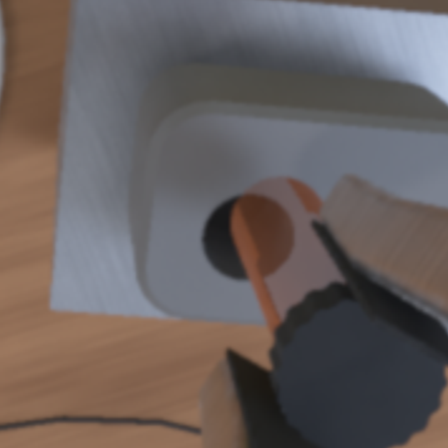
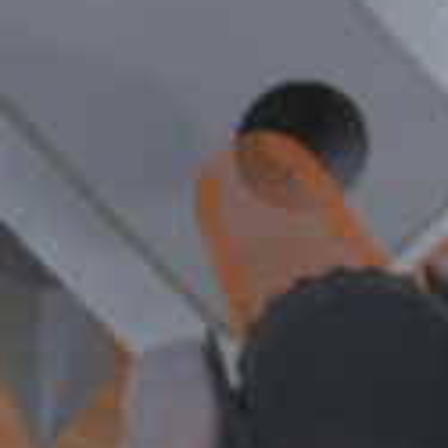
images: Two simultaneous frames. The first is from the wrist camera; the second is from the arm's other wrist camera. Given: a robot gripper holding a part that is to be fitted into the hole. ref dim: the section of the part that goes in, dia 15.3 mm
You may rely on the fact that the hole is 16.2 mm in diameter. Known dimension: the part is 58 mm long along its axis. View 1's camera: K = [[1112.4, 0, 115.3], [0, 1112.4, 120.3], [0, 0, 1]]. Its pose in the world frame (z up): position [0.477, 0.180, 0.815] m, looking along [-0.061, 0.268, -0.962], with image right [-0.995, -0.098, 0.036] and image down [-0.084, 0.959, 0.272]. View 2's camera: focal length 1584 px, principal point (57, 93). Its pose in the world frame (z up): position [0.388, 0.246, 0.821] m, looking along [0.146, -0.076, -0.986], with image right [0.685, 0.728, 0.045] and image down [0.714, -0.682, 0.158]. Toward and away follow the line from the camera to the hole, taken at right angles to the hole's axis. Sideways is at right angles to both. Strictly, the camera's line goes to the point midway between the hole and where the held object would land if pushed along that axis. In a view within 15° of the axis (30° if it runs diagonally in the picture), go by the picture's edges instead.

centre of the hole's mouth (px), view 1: (248, 237)
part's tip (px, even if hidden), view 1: (277, 220)
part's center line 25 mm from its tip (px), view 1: (306, 274)
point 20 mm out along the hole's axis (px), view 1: (267, 285)
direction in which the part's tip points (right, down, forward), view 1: [-0.02, -0.21, 0.98]
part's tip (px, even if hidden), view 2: (258, 196)
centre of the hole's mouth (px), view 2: (301, 146)
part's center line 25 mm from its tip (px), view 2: (295, 267)
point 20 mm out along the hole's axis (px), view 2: (338, 182)
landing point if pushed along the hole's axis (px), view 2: (243, 176)
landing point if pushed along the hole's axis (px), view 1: (266, 198)
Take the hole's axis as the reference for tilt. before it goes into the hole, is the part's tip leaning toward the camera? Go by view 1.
no
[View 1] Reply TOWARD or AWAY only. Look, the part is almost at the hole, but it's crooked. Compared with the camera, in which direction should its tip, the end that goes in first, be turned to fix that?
TOWARD
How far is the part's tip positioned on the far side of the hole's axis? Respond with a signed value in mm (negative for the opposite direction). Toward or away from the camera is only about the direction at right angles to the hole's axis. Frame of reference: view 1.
-5.4
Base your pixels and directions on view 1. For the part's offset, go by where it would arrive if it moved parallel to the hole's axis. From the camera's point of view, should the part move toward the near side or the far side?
Toward the far side.
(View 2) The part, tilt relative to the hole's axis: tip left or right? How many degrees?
right, 1°
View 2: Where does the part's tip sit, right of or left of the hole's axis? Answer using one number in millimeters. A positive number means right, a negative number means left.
-7.0
